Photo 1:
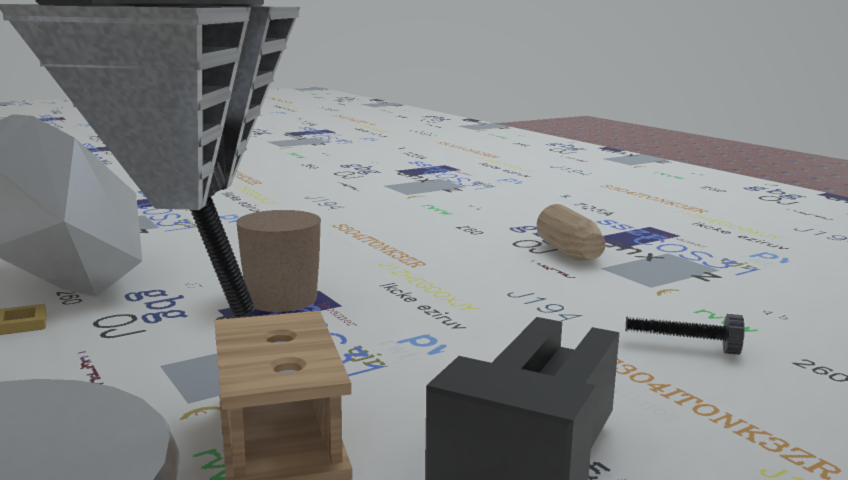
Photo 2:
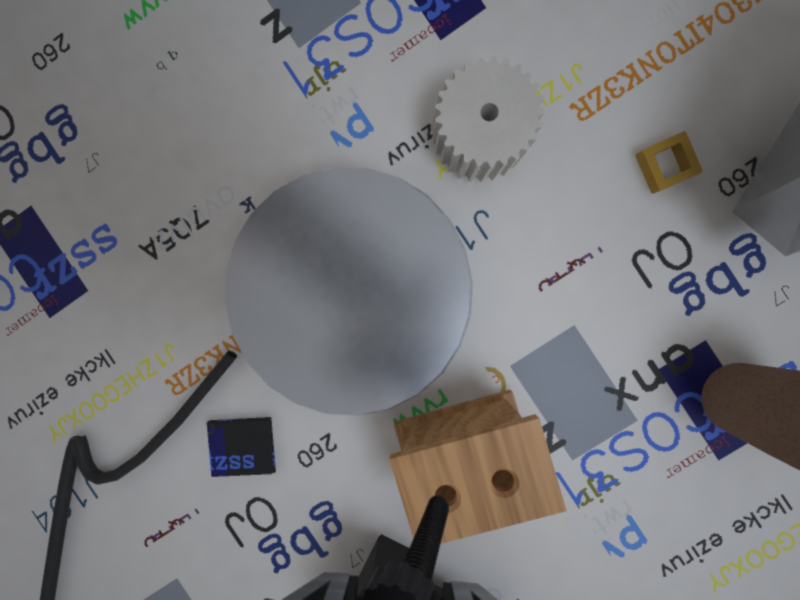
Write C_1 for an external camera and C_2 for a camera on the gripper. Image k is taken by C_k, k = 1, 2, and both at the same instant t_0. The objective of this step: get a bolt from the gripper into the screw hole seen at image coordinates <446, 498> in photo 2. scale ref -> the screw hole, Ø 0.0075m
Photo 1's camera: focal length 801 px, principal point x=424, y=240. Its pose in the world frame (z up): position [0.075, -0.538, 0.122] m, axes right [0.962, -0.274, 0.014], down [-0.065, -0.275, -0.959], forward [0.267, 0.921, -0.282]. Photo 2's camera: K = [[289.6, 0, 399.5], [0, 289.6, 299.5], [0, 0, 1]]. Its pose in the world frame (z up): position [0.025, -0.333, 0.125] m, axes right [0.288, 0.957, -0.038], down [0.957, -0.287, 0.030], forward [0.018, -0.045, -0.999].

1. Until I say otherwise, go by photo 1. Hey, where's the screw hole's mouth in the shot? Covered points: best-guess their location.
x=287, y=364

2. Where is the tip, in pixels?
x=244, y=311

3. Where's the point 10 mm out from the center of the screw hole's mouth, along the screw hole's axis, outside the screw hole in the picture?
x=286, y=329

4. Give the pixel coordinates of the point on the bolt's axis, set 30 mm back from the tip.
x=203, y=210

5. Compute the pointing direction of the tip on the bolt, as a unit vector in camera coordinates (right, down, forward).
[0.21, 0.84, 0.50]

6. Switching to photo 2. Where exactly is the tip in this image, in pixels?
x=438, y=506

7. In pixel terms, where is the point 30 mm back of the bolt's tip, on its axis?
x=411, y=588

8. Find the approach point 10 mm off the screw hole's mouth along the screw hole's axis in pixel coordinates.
x=450, y=522

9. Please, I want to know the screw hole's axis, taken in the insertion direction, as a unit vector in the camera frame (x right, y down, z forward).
[0.04, -0.03, 1.00]

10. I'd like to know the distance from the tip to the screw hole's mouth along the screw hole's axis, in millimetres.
16.7 mm

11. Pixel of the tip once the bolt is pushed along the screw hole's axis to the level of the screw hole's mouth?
x=433, y=469

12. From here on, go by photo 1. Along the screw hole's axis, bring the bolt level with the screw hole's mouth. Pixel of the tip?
x=247, y=371

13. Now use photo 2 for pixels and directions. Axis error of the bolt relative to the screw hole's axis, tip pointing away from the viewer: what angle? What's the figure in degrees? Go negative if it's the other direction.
15

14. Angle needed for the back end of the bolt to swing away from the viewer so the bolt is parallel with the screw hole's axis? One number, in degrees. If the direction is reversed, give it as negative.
15

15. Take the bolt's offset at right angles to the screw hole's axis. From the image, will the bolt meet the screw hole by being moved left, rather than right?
No

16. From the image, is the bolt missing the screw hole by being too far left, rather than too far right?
Yes

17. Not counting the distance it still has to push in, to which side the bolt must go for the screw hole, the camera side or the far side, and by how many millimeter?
To the far side, 10.3 mm.

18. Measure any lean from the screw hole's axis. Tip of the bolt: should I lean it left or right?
Left.

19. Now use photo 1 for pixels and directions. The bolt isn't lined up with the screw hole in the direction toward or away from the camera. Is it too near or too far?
Too near

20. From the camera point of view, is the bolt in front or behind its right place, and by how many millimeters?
In front, 1.9 mm
